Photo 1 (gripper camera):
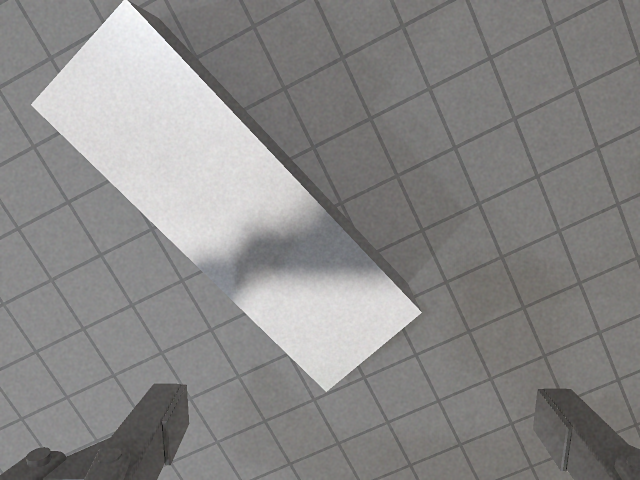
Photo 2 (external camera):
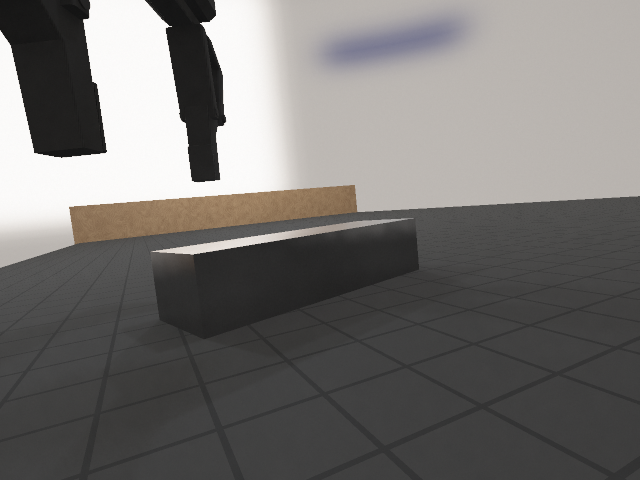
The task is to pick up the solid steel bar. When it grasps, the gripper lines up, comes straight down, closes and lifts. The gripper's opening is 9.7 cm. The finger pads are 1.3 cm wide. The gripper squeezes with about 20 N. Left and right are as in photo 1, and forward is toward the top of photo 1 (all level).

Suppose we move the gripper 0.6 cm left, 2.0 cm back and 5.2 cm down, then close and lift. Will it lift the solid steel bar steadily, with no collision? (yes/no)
no

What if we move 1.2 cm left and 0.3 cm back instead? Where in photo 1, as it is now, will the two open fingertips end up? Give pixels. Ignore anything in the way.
[147, 414] and [491, 419]

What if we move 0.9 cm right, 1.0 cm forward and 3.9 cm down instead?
[240, 315] and [517, 318]

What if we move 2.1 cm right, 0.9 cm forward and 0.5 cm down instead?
[262, 366] and [604, 370]

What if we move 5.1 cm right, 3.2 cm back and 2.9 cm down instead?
[359, 440] and [637, 444]

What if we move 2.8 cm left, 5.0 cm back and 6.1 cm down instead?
[169, 429] and [398, 433]

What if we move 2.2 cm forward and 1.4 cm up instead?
[166, 357] and [567, 362]

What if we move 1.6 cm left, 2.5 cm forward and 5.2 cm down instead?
[178, 265] and [441, 268]
